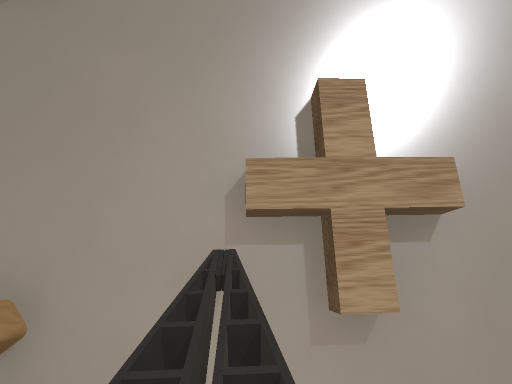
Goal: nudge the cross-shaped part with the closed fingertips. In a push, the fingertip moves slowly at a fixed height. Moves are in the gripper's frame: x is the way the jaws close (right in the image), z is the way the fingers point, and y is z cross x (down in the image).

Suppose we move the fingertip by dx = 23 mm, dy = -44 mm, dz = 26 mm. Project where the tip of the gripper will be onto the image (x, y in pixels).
(265, 163)

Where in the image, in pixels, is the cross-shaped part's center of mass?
(347, 187)

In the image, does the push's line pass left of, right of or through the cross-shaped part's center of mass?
Left of it

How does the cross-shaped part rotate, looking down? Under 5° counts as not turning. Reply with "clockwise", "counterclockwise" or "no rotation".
clockwise
